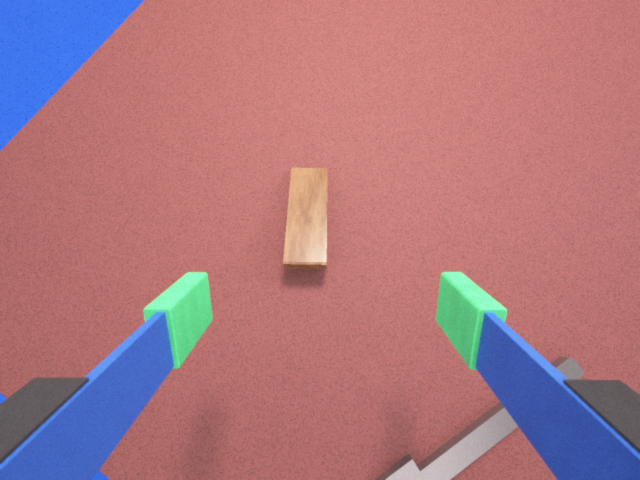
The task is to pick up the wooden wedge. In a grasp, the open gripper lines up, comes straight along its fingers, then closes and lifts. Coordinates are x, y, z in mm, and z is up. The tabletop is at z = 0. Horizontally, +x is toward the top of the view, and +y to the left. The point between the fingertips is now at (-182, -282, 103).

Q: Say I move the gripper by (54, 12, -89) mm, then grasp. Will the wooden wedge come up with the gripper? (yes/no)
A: yes

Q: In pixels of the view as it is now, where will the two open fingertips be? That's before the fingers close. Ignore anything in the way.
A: (243, 236) and (374, 236)

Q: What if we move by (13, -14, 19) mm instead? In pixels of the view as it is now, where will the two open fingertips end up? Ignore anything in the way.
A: (228, 262) and (484, 262)

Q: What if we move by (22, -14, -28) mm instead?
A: (255, 262) and (438, 261)

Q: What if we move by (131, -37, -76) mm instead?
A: (302, 144) and (431, 143)
